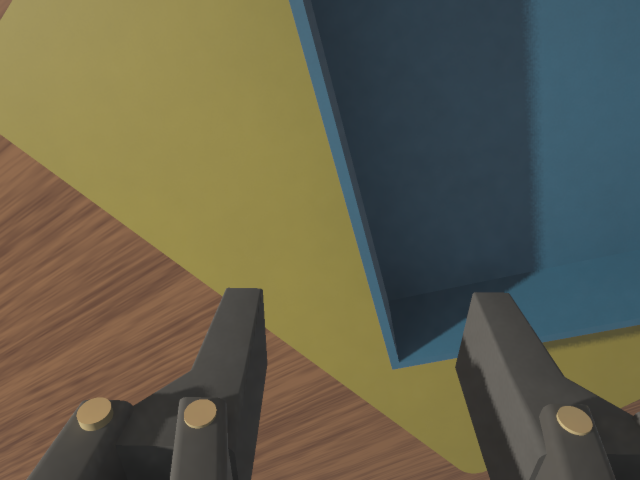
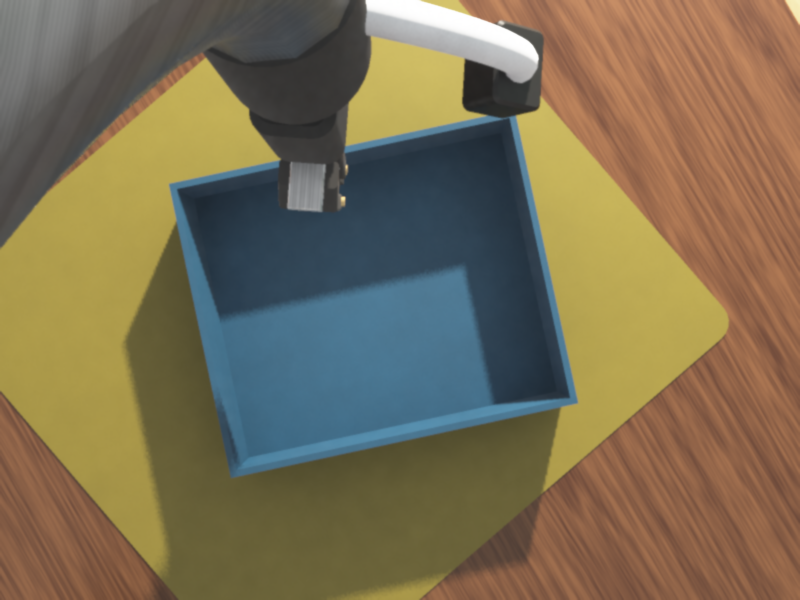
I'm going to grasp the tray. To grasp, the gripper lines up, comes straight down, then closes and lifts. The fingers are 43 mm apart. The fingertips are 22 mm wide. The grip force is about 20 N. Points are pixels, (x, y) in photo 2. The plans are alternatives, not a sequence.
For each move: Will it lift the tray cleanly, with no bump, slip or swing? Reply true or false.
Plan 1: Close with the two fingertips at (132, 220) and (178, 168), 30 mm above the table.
false
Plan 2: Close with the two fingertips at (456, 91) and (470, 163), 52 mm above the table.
false
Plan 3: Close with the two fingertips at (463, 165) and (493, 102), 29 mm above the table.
true
